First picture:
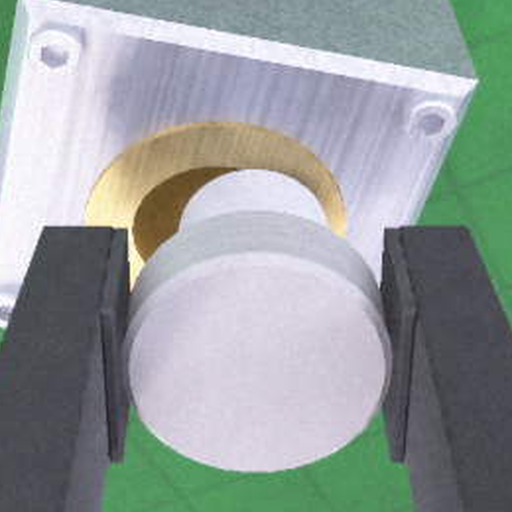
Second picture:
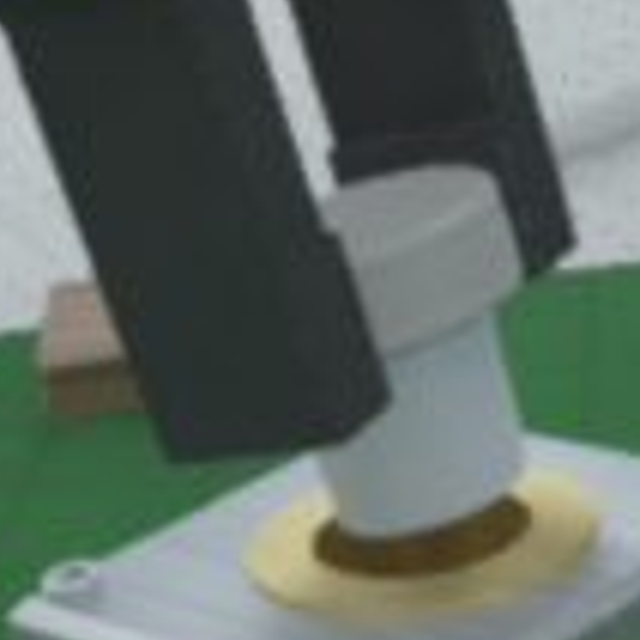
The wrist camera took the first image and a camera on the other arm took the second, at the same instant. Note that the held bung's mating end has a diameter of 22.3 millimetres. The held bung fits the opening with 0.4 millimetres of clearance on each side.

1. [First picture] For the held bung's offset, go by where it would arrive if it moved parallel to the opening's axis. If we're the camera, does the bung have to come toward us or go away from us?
away from us

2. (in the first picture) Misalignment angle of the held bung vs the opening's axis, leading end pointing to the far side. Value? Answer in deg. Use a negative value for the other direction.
10

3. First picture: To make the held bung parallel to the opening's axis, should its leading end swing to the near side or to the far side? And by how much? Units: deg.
Near side, 10°

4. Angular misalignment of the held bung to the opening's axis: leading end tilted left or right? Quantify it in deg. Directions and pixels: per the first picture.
Right, 2°
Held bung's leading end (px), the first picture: (253, 234)
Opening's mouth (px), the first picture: (215, 231)
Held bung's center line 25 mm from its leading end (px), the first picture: (256, 346)
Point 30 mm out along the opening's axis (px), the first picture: (221, 400)
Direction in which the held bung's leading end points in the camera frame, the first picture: [0.00, -0.44, 0.90]
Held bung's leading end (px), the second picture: (434, 491)
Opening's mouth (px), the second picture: (420, 530)
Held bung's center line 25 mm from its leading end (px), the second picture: (359, 266)
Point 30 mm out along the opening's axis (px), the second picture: (379, 249)
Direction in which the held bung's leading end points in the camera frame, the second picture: [0.28, 0.92, 0.28]
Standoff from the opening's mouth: 2.0 mm
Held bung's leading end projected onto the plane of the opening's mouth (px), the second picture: (437, 508)
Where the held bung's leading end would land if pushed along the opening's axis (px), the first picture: (252, 225)
